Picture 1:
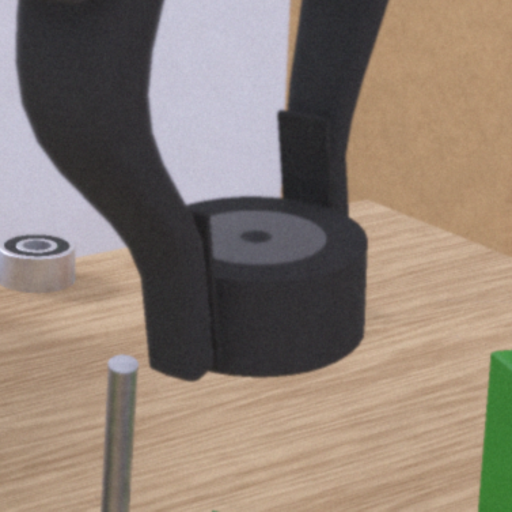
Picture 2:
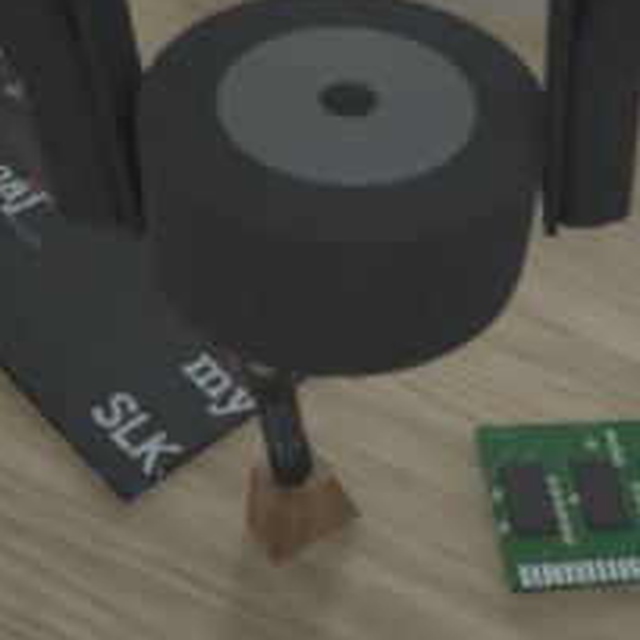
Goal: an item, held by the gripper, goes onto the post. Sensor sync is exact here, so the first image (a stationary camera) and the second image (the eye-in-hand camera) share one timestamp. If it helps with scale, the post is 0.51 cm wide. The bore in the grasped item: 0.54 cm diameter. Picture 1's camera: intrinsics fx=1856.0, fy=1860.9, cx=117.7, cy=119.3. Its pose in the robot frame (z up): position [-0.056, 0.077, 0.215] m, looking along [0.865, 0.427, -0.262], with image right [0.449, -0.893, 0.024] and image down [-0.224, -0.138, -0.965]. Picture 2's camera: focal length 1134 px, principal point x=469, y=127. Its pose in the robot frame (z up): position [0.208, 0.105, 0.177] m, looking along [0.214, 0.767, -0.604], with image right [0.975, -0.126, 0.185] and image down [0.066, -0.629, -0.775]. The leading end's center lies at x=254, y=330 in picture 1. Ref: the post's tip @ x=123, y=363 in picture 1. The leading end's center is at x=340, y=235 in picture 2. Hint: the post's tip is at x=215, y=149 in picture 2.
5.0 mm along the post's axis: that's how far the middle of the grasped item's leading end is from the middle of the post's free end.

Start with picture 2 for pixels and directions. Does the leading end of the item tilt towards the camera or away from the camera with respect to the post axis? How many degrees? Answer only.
Towards, 6°
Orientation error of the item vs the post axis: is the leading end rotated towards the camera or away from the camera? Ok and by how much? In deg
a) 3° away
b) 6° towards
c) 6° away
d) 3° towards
b
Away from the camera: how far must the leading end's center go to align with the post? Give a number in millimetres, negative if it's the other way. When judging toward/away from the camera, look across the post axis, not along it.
20
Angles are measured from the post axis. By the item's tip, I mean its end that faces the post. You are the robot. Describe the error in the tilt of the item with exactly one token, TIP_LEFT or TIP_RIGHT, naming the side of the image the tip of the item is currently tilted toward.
TIP_LEFT
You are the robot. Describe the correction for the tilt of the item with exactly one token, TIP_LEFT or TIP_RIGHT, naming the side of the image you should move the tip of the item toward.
TIP_RIGHT
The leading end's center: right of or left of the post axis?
Right
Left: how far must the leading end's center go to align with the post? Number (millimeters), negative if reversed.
11
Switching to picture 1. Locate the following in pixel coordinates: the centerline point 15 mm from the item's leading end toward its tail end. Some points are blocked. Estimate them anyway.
x=256, y=248
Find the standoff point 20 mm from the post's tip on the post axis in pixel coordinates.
x=128, y=264
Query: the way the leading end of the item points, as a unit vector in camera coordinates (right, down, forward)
[0.01, 0.95, 0.32]
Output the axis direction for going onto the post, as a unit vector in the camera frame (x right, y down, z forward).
[-0.04, 0.88, 0.48]
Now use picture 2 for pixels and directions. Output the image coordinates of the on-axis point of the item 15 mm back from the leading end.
x=347, y=118
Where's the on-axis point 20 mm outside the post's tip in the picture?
x=183, y=15
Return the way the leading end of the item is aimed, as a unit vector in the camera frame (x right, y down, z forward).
[-0.11, 0.78, 0.62]
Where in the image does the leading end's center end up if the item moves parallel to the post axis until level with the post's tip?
x=344, y=265
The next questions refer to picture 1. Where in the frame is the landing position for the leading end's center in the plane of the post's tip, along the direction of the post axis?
x=252, y=354
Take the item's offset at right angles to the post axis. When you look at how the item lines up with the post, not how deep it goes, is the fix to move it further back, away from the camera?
No
